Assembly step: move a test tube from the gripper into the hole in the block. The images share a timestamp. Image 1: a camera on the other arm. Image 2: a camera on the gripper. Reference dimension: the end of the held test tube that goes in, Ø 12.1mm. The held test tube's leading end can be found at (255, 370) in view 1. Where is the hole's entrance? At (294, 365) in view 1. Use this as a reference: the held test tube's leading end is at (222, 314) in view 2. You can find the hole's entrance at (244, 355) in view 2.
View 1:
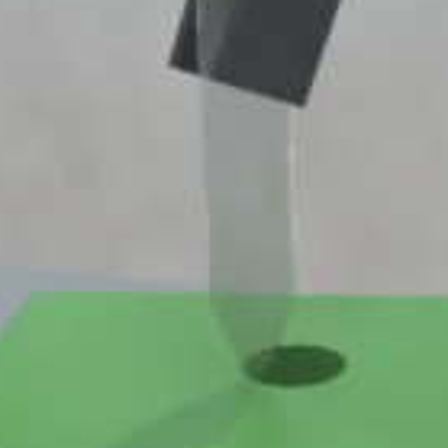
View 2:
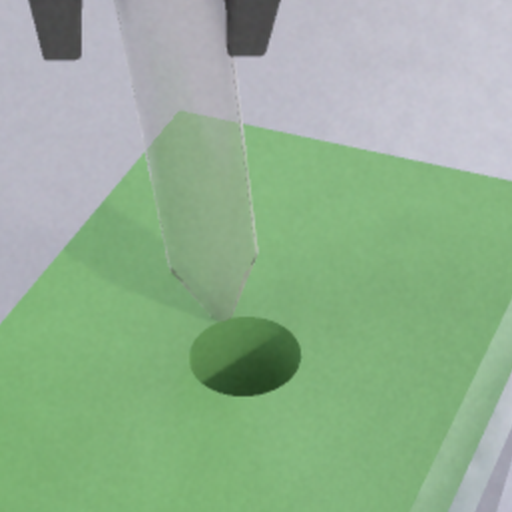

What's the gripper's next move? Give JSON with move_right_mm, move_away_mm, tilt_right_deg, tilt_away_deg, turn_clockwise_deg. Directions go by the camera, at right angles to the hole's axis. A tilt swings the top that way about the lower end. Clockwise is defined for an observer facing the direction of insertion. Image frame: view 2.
{"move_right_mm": 3.0, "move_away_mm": -6.8, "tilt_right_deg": 5, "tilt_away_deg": 0, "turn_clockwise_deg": 0}
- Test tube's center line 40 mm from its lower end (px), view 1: (246, 108)
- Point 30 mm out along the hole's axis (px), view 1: (283, 170)
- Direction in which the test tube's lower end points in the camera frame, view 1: [0.06, 0.93, 0.36]
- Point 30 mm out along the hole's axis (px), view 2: (241, 172)
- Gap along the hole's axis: 1.5 mm
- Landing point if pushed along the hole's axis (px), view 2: (222, 322)
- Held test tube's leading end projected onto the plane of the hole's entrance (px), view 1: (255, 380)
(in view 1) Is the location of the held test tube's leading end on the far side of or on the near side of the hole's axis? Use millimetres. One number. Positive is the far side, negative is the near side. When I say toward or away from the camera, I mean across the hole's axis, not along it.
-4.8
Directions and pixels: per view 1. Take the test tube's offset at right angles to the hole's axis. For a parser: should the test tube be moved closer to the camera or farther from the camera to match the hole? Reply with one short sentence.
It should be moved farther from the camera.
